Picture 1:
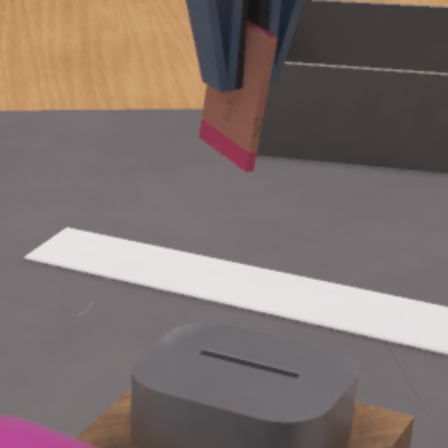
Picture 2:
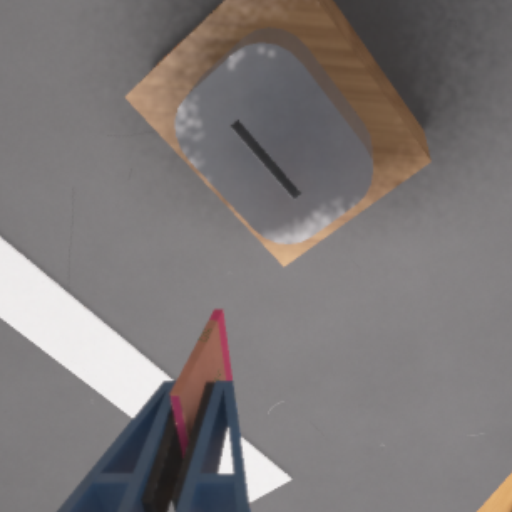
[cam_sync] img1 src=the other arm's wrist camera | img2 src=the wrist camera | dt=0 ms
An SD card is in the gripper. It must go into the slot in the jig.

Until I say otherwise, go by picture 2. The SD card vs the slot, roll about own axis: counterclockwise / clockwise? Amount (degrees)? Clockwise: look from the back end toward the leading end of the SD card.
clockwise, 37°
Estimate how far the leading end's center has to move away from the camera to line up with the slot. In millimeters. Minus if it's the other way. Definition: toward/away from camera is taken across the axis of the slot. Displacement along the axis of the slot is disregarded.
-32.8
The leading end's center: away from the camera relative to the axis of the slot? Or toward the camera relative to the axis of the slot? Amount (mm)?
away, 32.8 mm
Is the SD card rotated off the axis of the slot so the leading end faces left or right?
right
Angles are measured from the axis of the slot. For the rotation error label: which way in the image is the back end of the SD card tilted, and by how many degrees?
Left, 6°
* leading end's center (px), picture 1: (225, 154)
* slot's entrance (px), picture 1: (248, 363)
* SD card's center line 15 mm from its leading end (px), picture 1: (235, 94)
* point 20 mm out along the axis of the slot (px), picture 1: (254, 286)
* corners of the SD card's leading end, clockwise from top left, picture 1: (198, 138), (206, 137), (253, 172), (245, 172)
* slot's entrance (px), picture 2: (267, 161)
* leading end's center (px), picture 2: (225, 351)
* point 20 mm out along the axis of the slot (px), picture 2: (257, 192)
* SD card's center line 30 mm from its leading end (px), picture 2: (187, 435)
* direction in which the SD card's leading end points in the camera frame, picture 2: [0.09, -0.57, 0.81]
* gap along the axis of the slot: 39.6 mm
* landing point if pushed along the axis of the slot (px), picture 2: (247, 269)
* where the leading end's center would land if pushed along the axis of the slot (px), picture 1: (216, 302)
